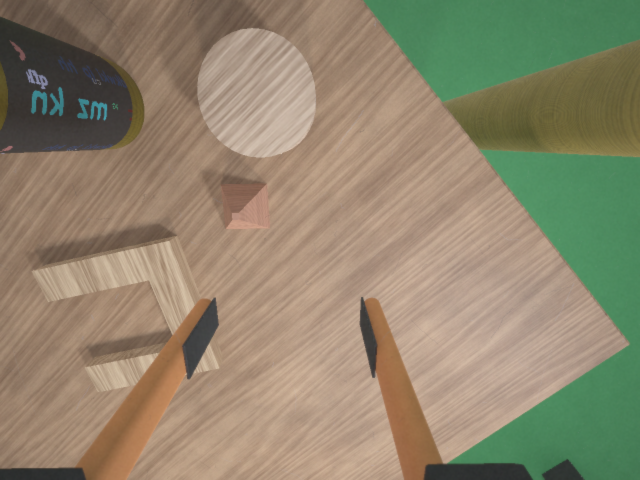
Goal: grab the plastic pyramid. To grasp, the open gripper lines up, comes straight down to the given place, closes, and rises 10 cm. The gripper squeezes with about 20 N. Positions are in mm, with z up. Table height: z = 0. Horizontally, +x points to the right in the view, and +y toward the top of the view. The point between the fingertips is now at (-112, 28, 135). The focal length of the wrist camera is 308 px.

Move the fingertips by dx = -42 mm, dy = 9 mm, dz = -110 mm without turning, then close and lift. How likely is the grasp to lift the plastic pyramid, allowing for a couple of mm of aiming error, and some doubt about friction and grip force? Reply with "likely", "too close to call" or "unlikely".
too close to call

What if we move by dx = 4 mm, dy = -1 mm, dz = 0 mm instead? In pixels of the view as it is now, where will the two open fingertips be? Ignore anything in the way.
(228, 312) and (370, 312)

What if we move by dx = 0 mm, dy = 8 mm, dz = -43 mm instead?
(242, 251) and (348, 251)

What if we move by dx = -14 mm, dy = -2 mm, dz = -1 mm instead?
(180, 315) and (320, 314)

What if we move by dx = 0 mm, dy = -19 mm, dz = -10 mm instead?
(229, 339) and (354, 338)
